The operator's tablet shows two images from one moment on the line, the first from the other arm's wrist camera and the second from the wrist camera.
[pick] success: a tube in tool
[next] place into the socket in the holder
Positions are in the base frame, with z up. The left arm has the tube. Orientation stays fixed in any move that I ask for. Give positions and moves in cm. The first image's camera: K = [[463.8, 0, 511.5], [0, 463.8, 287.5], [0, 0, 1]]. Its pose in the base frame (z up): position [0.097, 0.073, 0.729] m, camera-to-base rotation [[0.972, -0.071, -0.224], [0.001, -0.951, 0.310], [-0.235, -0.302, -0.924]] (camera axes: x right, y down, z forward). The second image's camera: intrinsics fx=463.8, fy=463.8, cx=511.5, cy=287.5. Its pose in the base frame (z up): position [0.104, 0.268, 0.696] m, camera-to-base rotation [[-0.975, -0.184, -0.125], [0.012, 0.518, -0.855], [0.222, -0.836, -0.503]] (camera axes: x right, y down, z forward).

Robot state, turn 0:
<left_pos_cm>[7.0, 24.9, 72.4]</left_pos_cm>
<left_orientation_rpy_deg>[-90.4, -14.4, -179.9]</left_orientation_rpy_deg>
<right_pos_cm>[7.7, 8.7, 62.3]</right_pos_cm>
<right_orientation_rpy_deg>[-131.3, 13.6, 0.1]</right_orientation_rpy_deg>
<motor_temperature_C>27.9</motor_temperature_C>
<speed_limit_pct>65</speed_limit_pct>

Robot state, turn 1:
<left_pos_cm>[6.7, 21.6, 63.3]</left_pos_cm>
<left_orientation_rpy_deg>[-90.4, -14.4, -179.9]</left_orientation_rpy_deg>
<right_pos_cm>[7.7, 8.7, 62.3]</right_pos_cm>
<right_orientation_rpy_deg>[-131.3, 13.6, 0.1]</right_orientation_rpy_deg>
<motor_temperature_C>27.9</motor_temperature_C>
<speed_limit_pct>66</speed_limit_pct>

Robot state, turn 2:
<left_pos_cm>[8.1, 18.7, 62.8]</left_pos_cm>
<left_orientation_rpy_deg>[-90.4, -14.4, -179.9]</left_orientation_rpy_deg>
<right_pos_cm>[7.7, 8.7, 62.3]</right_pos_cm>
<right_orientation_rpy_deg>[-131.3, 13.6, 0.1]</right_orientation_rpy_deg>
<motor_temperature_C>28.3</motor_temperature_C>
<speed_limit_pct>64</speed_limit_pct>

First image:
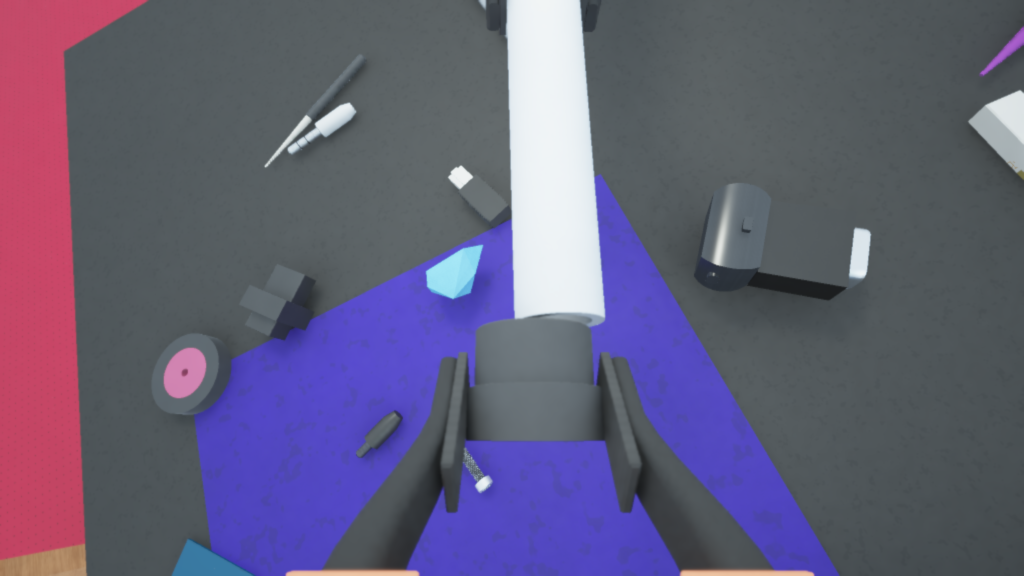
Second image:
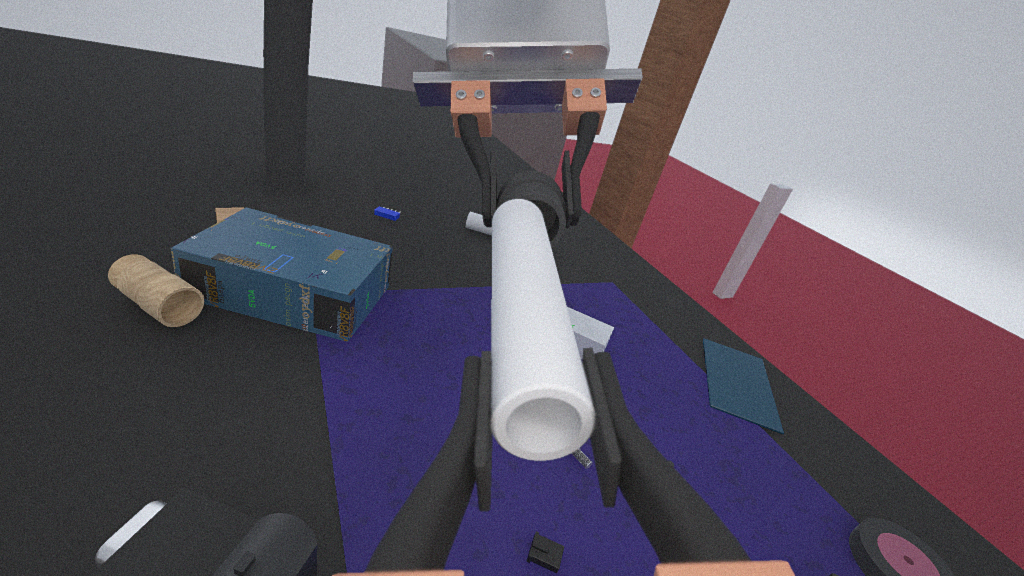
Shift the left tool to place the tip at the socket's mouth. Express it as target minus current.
[-0.6, -0.2, 0.0]
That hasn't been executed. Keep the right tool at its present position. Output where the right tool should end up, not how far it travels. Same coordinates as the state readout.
[7.7, 8.7, 62.3]
